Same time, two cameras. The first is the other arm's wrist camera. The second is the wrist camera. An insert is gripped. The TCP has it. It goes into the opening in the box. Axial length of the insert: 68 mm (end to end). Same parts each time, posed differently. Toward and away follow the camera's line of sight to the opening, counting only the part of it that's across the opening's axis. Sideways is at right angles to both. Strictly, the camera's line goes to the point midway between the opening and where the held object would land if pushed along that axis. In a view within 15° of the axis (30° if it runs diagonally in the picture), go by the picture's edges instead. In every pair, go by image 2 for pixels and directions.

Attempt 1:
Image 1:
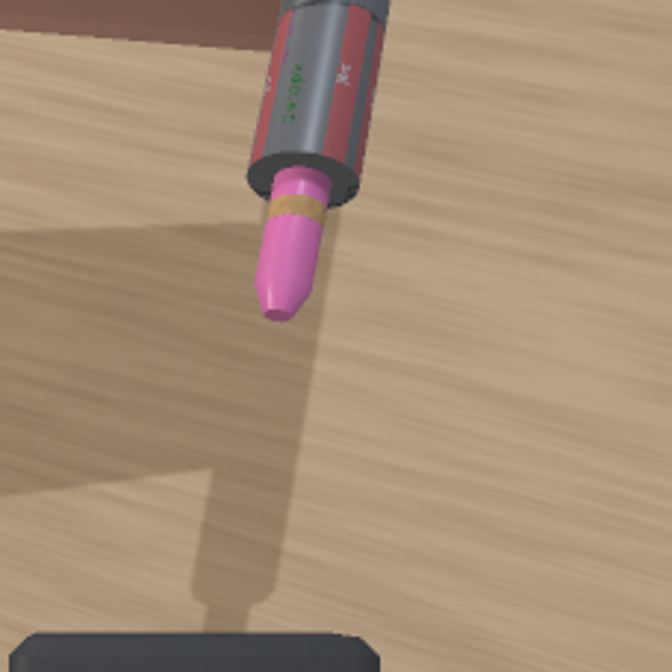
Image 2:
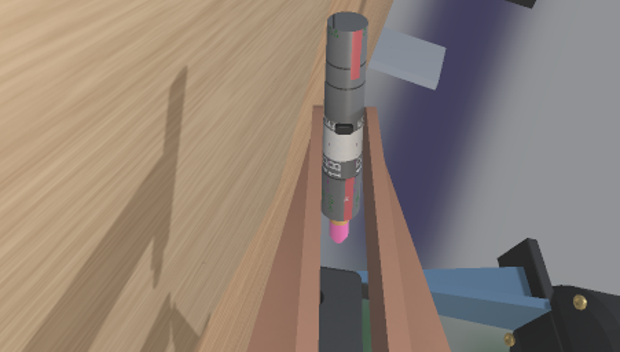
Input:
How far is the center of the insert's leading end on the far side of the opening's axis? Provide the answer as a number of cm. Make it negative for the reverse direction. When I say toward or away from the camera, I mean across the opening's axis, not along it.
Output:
+0.3
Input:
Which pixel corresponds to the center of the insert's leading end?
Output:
(338, 239)
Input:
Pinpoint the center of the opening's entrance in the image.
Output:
(315, 296)
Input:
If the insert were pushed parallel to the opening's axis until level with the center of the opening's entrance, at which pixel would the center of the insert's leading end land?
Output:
(315, 286)
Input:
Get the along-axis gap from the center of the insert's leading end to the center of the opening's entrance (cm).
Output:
2.9 cm

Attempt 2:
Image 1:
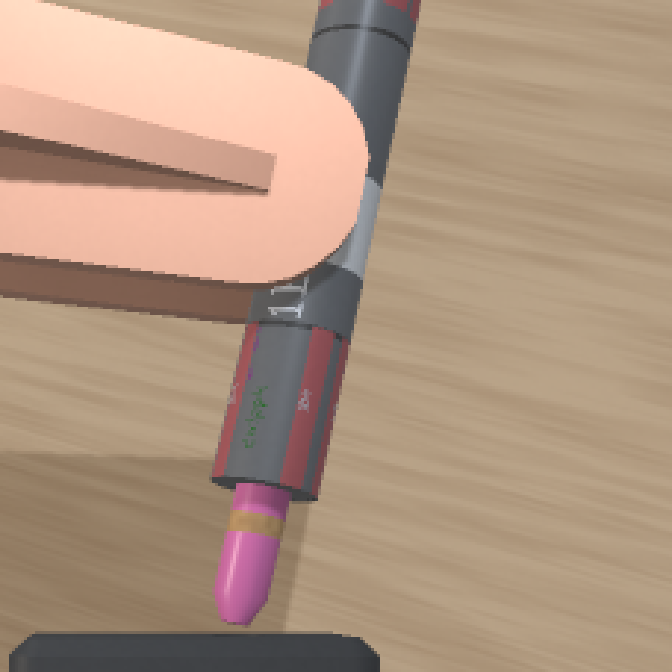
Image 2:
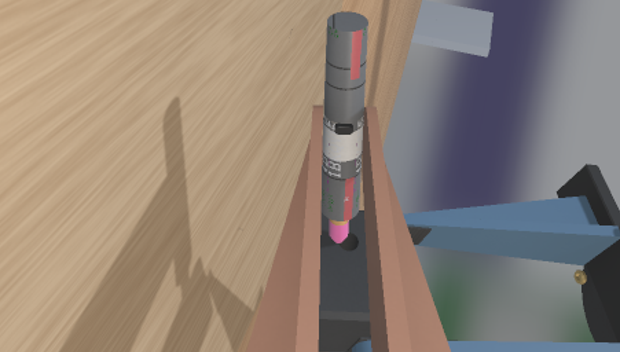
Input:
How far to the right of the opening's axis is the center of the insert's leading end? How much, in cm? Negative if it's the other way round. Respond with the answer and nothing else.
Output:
-0.3
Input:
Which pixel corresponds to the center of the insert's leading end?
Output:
(338, 239)
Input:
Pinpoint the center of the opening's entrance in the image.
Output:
(348, 241)
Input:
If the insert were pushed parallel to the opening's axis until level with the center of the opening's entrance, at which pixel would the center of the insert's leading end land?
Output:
(337, 241)
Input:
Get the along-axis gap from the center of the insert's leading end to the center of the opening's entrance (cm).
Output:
0.1 cm
